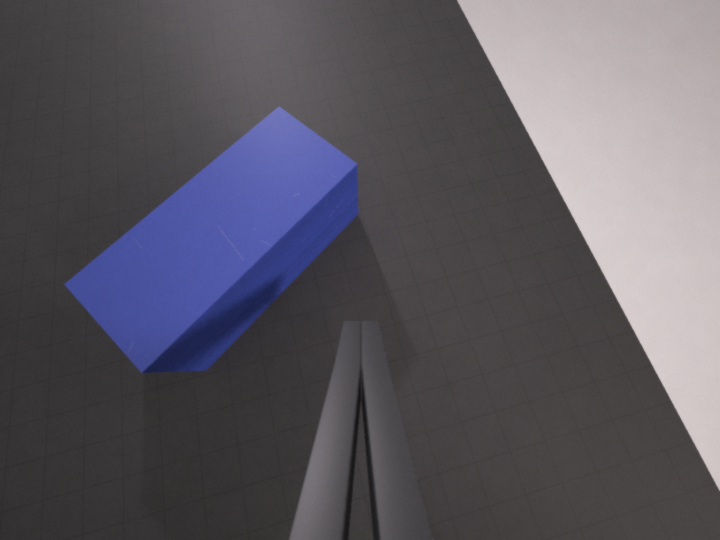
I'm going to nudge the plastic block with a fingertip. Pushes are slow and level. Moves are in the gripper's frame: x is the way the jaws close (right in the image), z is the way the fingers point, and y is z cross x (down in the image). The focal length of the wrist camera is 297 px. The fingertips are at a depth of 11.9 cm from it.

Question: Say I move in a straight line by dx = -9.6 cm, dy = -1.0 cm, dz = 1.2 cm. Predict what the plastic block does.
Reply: It slides, and turns clockwise by about 25° (seen from above).

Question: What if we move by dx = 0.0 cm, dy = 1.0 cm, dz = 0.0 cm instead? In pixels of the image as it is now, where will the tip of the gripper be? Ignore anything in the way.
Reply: (361, 356)

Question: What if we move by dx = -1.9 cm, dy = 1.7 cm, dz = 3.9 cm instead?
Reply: (326, 309)

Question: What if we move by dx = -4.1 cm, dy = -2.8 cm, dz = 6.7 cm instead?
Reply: (285, 213)

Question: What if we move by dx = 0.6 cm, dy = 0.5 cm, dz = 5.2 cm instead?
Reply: (372, 278)
